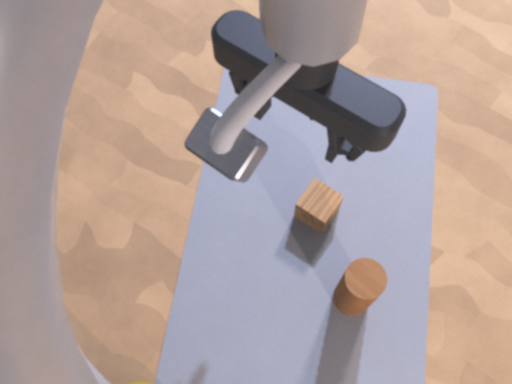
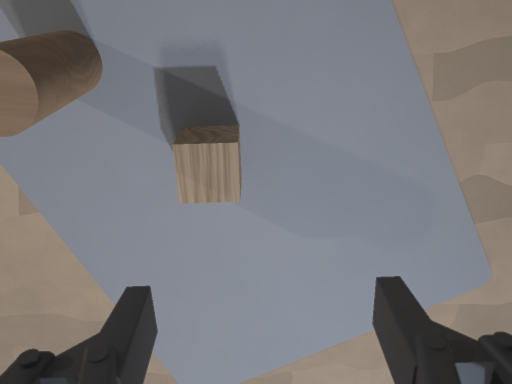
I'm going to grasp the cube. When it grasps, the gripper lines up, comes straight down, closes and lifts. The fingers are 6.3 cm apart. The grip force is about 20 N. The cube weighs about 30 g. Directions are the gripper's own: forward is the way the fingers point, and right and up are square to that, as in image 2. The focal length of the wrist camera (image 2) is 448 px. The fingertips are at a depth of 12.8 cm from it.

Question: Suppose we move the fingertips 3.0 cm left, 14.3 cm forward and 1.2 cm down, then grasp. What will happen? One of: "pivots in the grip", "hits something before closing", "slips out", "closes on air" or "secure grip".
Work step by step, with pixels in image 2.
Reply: Open fingertips: (154, 172) and (260, 167)
Their height above the table: 3.3 cm
Way in: clear.
The fingers overlap it by 0.3 cm from their tips.
Width at the pads: 3.6 cm
Once gripped, the pads press on it head-on.
Weight: about 30 g
Center of mass: (210, 162), 0.1 cm horizontally from the middle of where it's gripped
The pads can hold that.
Answer: secure grip

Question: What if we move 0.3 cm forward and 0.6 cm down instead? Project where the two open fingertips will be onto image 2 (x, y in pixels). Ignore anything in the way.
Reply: (159, 318) and (369, 310)
